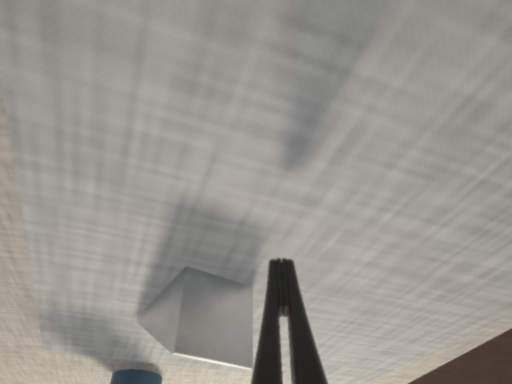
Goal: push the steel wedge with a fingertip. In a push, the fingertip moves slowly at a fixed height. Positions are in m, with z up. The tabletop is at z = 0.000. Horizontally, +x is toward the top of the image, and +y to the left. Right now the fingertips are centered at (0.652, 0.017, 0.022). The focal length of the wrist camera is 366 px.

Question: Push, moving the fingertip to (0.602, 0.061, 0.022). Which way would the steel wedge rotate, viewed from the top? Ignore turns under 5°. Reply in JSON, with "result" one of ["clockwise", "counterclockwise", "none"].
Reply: {"result": "counterclockwise"}

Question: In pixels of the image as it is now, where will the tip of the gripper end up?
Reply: (178, 322)

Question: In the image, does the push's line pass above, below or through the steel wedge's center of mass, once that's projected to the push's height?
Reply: Above it
